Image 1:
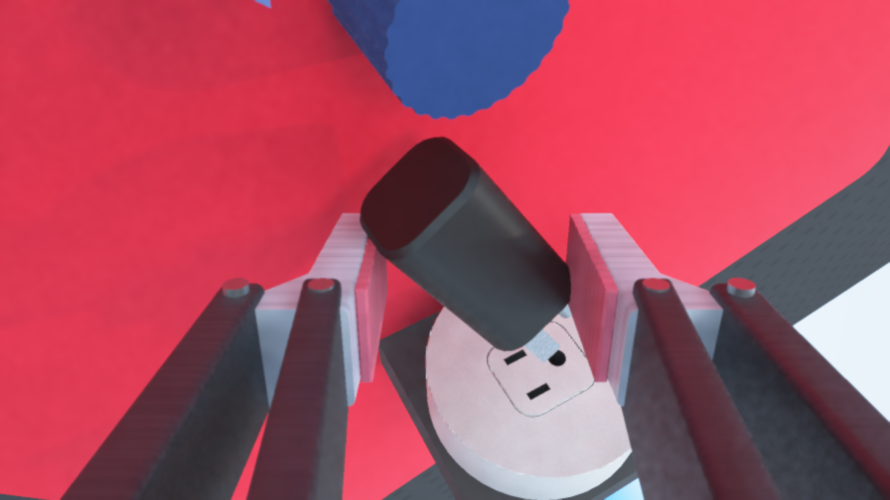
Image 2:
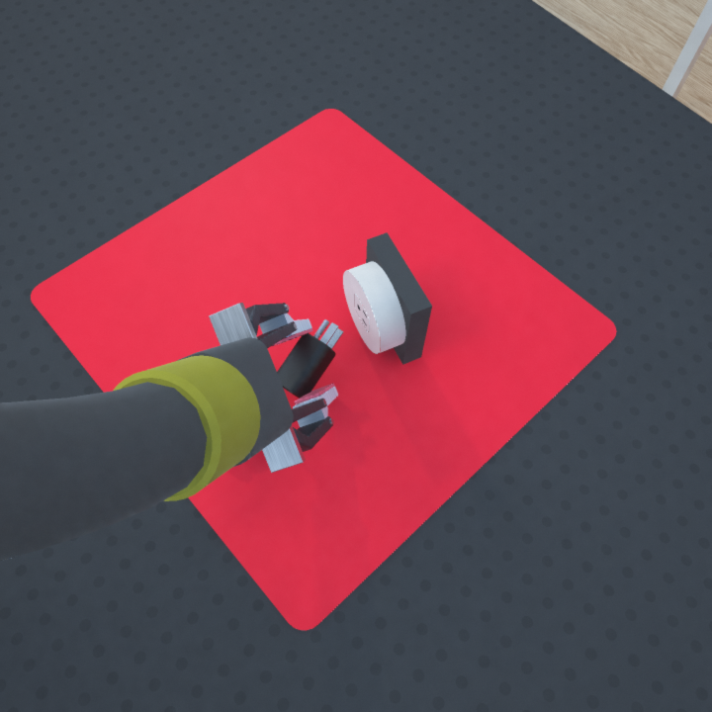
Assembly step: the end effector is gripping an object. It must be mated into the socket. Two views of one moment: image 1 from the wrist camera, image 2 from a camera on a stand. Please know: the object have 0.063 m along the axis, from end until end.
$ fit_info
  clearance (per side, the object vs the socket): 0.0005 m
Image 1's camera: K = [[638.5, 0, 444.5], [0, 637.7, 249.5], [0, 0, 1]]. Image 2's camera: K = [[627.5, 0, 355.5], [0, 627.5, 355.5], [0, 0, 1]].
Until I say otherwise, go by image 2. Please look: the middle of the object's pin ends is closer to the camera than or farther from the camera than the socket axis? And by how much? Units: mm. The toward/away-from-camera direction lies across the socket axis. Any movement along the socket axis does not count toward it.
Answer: 0.1 mm closer
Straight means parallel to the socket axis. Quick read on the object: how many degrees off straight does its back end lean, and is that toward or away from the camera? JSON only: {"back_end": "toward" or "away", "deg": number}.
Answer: {"back_end": "away", "deg": 3}
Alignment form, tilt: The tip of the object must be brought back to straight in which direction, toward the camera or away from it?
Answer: The tip must be brought back 3° away from the camera.
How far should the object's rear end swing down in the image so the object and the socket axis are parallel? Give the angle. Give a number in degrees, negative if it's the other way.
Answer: -35
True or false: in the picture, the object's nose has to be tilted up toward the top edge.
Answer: False
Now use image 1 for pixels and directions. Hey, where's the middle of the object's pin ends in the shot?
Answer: (552, 326)
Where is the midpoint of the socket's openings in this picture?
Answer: (540, 366)
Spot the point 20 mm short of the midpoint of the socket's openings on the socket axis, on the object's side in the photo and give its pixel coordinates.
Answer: (549, 335)
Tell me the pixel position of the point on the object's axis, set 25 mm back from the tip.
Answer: (505, 281)
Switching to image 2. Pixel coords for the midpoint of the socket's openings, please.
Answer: (361, 313)
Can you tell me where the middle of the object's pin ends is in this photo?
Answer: (333, 324)
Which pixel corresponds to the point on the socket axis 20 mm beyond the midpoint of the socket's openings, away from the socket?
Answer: (338, 321)
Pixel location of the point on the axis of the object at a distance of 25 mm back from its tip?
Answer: (315, 350)
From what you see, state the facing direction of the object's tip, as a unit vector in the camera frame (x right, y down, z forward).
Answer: [0.55, -0.83, 0.10]
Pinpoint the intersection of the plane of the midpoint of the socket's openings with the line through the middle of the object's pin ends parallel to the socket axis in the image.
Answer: (361, 313)
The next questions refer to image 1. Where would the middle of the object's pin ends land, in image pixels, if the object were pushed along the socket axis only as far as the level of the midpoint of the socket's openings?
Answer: (541, 366)
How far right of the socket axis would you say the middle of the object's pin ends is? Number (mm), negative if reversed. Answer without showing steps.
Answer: 0.1
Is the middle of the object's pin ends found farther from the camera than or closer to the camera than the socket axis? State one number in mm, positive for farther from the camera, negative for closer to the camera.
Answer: -0.1
